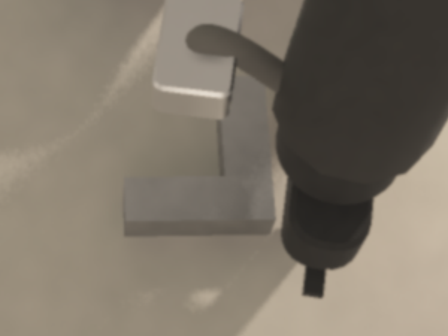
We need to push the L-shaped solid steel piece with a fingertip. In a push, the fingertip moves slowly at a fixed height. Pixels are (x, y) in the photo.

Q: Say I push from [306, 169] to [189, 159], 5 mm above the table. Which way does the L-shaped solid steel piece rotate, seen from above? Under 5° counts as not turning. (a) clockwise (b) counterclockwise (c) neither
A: b
